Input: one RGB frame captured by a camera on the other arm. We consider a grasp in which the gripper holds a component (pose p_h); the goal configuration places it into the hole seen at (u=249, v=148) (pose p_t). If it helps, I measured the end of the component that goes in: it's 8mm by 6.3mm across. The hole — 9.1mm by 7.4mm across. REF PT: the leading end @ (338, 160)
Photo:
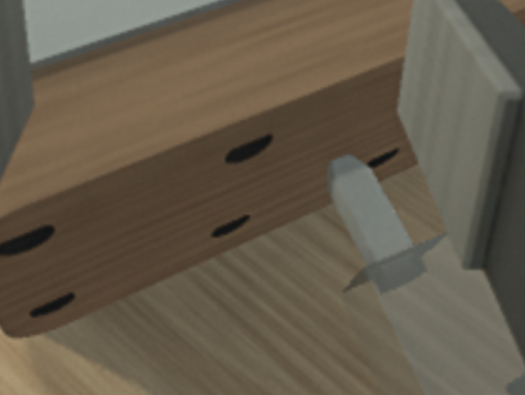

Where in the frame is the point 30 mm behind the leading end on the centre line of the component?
(435, 339)
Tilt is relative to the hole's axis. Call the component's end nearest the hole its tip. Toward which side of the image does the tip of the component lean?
Right
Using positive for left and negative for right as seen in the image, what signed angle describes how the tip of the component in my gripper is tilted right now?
-3°
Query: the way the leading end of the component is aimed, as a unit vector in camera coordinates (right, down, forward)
[-0.39, -0.77, 0.51]
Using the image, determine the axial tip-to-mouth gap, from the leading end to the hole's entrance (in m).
0.0077 m
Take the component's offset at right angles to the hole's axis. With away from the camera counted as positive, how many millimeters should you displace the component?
-5.2 mm
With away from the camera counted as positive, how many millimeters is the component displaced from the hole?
5.2 mm
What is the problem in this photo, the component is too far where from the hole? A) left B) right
B
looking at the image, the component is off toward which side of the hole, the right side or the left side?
the right side
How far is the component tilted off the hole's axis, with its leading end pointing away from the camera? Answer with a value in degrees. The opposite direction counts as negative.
0
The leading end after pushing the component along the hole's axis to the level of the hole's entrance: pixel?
(315, 122)
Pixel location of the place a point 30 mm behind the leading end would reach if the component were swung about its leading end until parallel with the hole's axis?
(445, 334)
